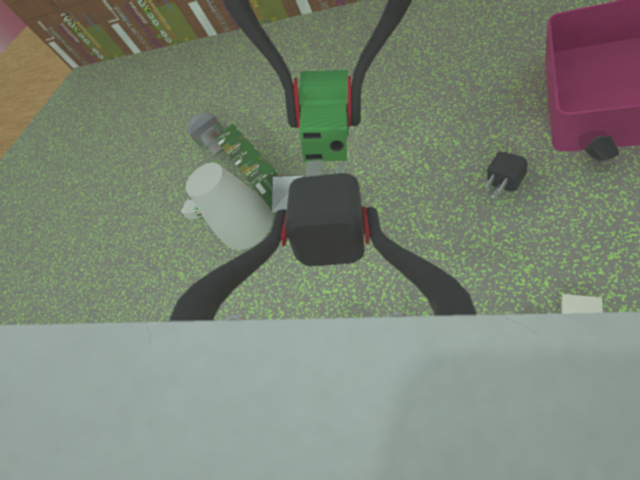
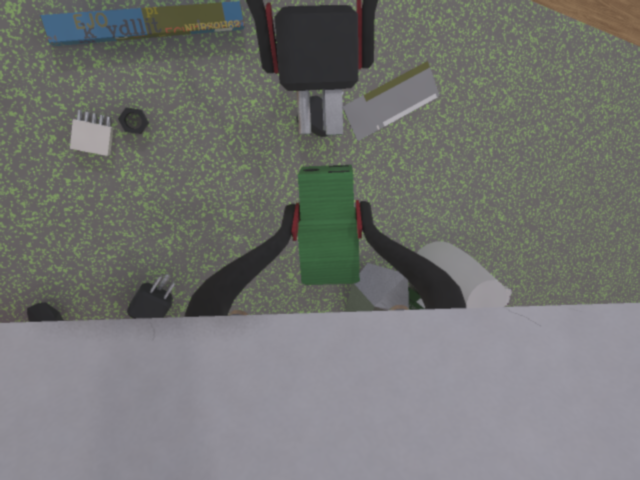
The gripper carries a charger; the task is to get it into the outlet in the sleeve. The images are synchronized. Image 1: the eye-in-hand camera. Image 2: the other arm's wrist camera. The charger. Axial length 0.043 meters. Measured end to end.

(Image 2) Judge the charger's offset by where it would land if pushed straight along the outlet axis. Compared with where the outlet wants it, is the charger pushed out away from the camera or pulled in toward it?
Pushed out
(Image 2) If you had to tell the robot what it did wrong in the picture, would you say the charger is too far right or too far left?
I'd say it's too far left.
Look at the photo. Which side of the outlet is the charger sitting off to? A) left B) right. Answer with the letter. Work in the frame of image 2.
A
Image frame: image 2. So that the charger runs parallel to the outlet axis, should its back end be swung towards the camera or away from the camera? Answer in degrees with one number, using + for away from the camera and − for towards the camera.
2.9
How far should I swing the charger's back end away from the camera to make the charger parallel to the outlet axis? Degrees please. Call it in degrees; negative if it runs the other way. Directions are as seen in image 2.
2.9
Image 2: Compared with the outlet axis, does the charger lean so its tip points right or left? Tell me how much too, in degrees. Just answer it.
0.4° left
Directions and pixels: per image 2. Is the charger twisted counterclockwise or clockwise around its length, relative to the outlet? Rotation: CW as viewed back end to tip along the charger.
Counterclockwise
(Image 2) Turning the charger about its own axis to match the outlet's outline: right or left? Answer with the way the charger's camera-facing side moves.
Left
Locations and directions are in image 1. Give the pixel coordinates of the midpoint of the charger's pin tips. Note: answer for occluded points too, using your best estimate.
(327, 171)
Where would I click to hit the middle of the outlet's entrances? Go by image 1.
(324, 146)
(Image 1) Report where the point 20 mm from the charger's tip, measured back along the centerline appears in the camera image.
(327, 203)
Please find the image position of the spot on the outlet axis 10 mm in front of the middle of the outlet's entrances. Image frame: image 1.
(323, 161)
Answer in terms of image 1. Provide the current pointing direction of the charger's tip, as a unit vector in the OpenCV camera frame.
[0.01, -0.77, 0.63]
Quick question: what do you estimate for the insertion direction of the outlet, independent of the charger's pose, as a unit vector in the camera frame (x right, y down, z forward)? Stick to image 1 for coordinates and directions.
[0.00, -0.80, 0.59]
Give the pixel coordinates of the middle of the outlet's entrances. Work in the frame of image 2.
(326, 169)
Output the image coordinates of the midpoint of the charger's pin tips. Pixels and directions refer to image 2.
(320, 133)
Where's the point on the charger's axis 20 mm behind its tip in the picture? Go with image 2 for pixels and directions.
(317, 79)
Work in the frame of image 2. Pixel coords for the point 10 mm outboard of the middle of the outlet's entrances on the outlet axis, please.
(324, 143)
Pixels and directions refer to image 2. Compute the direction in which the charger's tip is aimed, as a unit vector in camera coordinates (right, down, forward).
[0.03, 0.92, 0.38]
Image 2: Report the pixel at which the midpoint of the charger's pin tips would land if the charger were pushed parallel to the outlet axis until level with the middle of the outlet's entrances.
(321, 168)
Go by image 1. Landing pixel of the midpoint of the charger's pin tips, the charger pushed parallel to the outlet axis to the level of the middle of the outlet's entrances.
(328, 150)
